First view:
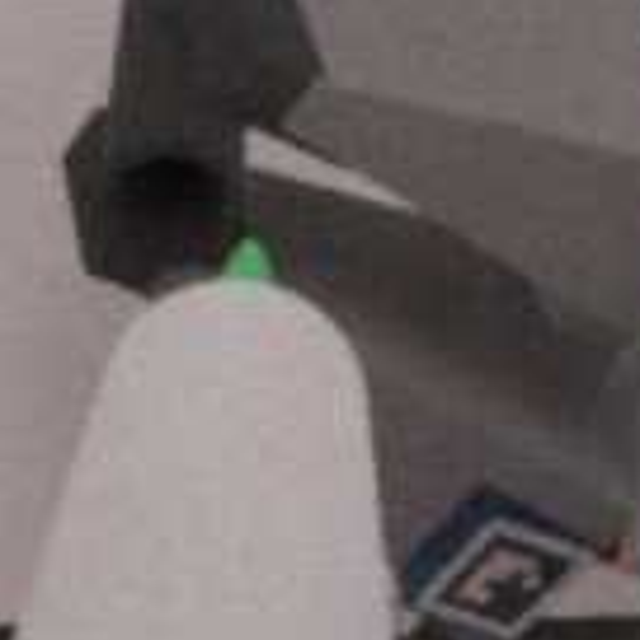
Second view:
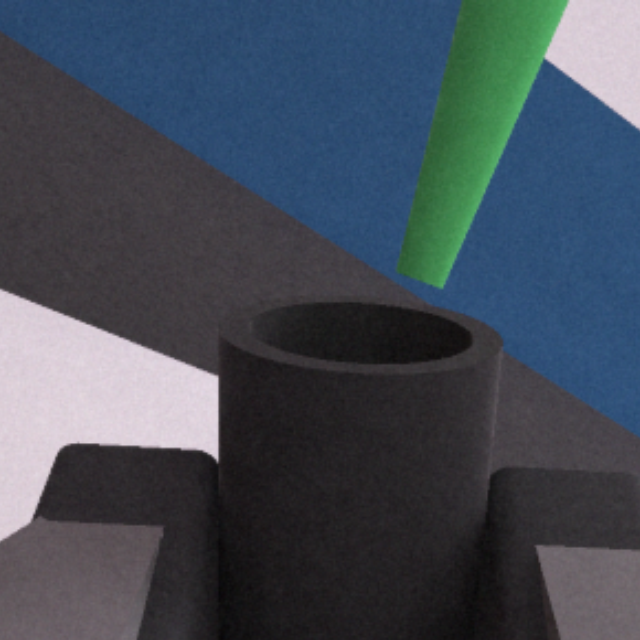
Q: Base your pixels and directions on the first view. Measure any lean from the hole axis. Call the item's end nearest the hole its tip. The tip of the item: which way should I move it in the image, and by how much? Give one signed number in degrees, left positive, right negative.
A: 1.9°
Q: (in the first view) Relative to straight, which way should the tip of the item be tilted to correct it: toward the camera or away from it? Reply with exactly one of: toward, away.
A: toward
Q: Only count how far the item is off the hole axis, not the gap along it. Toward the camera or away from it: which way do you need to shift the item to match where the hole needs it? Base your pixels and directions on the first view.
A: Toward
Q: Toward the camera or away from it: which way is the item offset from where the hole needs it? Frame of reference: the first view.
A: Away
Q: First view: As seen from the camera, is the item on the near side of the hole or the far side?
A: far
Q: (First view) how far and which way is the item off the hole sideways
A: 8 mm right
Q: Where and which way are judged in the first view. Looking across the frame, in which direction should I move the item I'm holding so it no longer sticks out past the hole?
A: To the left.
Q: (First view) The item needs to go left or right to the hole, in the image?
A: Left
